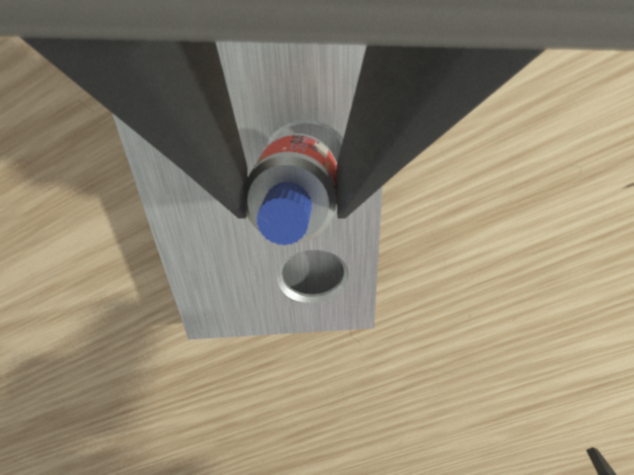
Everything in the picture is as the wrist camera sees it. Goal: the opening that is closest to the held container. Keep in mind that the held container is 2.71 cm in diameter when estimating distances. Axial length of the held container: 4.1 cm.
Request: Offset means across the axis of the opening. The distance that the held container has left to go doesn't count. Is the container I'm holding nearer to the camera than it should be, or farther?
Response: It's nearer than it should be.
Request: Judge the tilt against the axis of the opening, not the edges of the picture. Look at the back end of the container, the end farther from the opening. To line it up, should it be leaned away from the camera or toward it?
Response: Away
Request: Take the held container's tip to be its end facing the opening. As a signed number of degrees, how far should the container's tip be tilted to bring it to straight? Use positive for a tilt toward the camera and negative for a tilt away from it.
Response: +11°
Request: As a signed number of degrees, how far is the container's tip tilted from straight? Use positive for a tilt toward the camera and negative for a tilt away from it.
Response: -11°
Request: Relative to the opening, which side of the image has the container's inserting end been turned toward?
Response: Right
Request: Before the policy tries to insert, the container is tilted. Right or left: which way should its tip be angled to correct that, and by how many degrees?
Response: Left, 6 degrees
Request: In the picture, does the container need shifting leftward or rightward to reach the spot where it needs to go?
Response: It needs shifting rightward.
